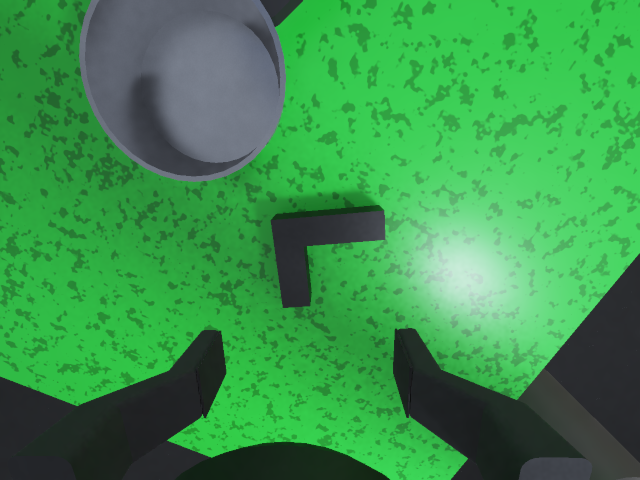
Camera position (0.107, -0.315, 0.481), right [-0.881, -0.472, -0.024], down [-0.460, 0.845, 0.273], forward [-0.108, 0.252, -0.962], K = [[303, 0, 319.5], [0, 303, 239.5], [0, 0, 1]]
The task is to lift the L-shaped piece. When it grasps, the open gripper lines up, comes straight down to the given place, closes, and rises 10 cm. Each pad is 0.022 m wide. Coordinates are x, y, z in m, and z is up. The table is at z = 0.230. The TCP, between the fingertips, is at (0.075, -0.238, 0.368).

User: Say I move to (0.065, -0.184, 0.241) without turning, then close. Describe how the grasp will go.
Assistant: The fingers miss it, and close on air.

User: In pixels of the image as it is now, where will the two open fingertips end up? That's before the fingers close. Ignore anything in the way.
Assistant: (256, 312) and (340, 311)

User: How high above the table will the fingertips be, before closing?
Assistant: 0.011 m

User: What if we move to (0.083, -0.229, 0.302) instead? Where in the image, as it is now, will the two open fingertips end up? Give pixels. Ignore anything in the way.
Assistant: (240, 294) and (354, 292)

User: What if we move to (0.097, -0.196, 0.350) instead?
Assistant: (164, 374) and (305, 373)

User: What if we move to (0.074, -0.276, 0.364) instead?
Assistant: (263, 279) and (442, 277)

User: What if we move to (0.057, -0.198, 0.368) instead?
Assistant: (226, 431) and (381, 431)

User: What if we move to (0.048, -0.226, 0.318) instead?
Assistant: (282, 335) and (403, 334)

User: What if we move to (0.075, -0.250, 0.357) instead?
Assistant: (241, 318) and (402, 316)

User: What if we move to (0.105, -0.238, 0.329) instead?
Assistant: (196, 285) and (330, 283)

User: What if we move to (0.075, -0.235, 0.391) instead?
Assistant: (199, 399) and (401, 398)
